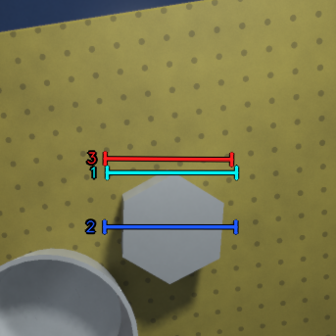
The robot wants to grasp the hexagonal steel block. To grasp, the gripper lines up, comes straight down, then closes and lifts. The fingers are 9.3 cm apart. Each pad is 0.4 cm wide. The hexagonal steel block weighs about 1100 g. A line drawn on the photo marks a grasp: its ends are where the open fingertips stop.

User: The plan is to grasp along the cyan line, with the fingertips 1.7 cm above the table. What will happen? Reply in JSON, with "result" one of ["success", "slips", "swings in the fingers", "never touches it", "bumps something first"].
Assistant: {"result": "slips"}
